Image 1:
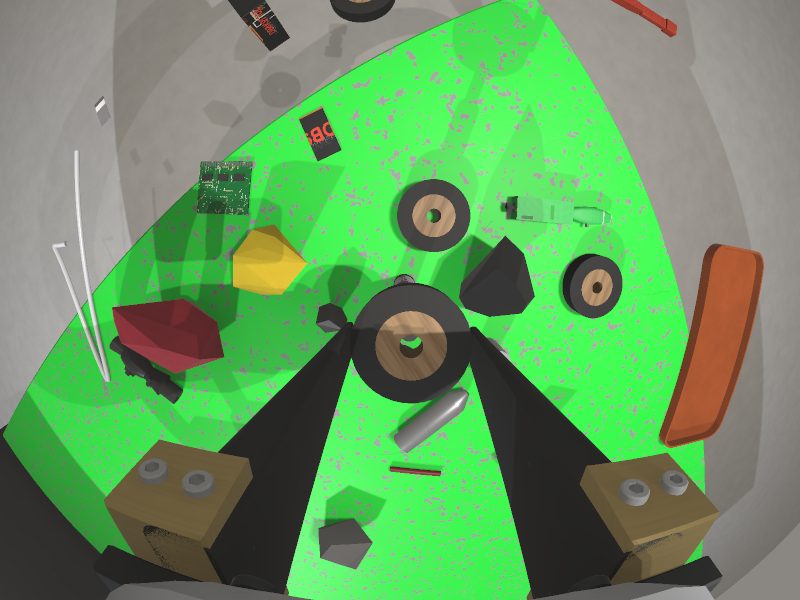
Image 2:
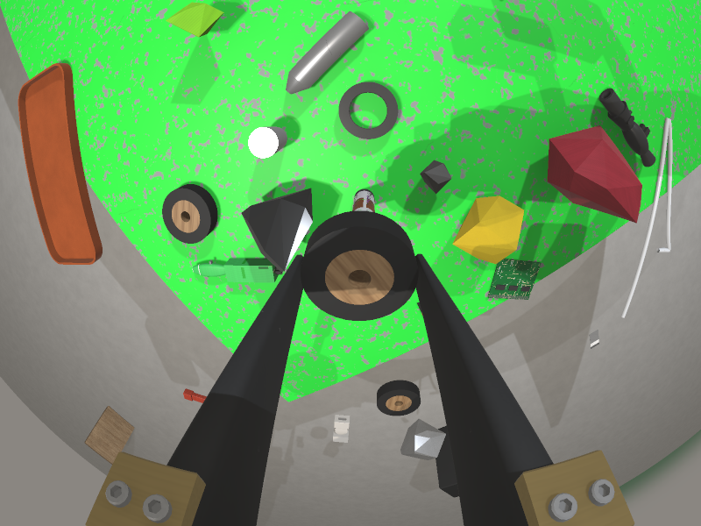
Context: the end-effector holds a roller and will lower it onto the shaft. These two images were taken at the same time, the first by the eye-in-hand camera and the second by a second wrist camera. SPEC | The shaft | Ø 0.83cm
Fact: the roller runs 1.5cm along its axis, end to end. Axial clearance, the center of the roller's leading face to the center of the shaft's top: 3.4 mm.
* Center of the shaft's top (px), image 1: [409, 333]
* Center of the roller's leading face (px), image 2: [359, 259]
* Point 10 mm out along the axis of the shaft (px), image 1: [410, 341]
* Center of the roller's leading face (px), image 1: [410, 338]
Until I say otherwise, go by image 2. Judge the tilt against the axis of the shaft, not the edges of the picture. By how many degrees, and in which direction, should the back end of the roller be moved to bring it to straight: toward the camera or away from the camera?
7.5°, toward the camera
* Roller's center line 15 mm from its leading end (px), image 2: [359, 279]
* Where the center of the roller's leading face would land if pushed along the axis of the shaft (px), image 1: [410, 335]
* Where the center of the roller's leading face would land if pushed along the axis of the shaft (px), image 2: [359, 255]
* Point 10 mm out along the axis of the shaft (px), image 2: [360, 268]
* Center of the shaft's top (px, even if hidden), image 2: [360, 258]
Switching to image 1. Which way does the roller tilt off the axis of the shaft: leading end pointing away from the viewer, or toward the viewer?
Away
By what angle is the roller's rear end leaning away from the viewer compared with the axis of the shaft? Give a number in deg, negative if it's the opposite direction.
-7.8
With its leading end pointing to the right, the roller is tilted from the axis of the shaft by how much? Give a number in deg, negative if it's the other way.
0.8
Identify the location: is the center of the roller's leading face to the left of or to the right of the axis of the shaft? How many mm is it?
Right, 0.4 mm
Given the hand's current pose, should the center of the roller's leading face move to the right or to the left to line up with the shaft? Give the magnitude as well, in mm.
Left, 0.4 mm
